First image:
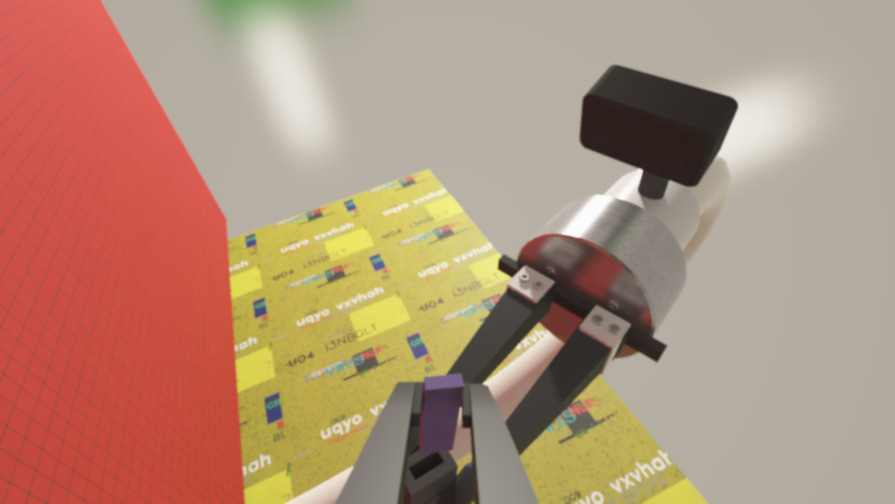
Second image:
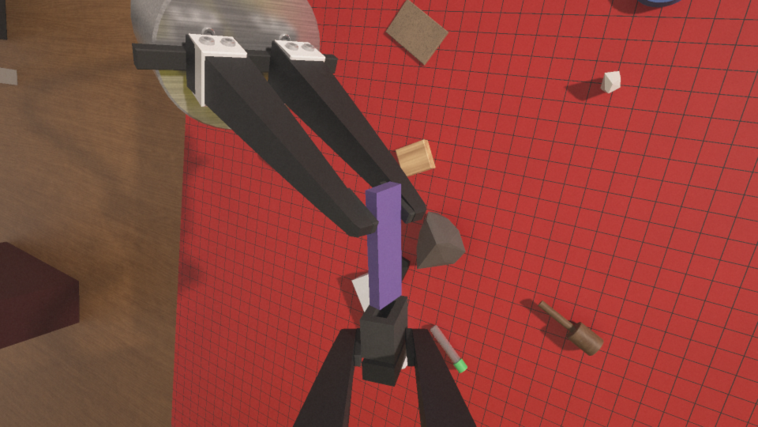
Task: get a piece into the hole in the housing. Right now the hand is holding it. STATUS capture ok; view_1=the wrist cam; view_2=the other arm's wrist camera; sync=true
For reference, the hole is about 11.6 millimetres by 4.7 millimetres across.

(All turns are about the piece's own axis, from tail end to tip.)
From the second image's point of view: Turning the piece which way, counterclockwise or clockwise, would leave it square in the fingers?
Clockwise

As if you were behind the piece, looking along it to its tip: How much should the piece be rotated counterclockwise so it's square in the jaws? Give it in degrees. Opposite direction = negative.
-10

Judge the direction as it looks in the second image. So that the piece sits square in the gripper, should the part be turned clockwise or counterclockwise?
Clockwise
